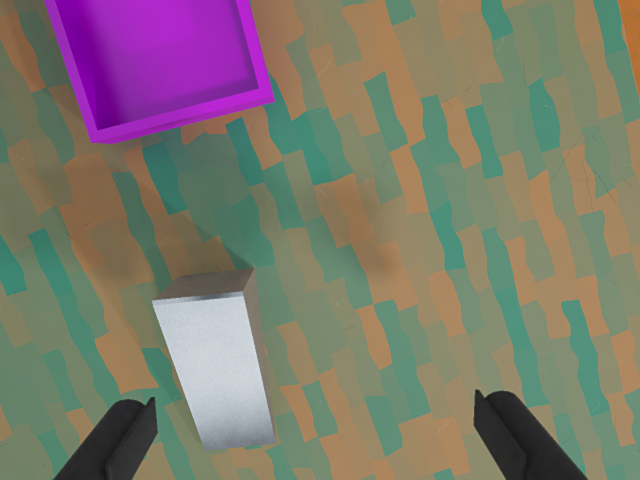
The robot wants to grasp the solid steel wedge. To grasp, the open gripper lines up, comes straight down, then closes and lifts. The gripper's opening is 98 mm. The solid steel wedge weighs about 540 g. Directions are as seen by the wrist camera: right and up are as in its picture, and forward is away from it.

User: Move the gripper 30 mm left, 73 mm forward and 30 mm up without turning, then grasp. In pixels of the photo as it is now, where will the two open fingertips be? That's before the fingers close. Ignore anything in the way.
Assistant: [146, 292] and [358, 287]

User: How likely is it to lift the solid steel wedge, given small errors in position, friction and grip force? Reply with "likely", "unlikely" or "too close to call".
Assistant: likely

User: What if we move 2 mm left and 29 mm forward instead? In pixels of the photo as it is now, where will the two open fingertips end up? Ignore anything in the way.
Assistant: [178, 385] and [442, 379]

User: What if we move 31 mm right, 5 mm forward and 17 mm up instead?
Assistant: [260, 356] and [566, 349]
